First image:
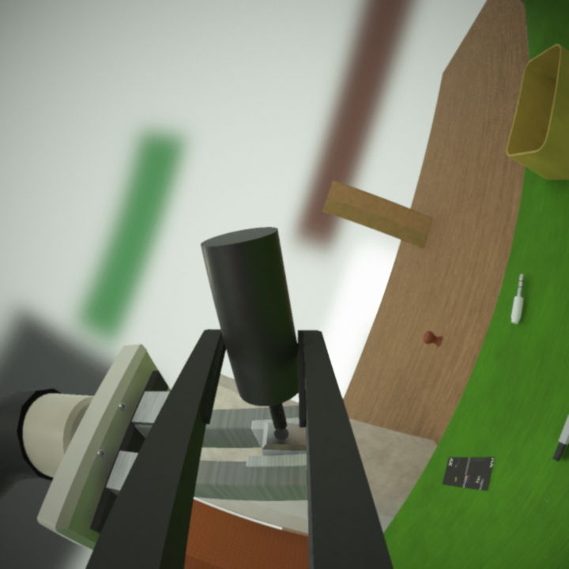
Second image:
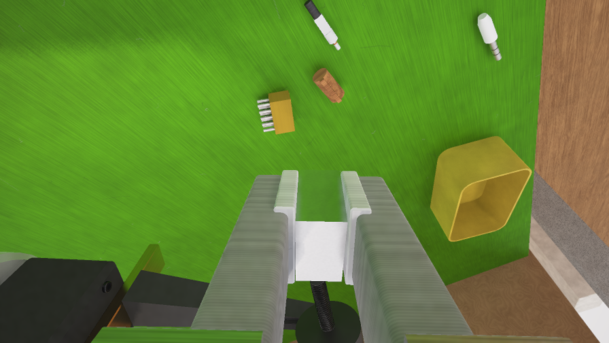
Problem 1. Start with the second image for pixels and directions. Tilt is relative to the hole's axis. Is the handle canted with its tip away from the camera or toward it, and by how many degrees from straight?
Tip away from the camera, 9°

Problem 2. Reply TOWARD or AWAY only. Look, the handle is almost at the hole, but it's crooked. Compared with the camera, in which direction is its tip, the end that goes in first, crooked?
AWAY

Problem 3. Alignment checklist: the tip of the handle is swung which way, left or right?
left
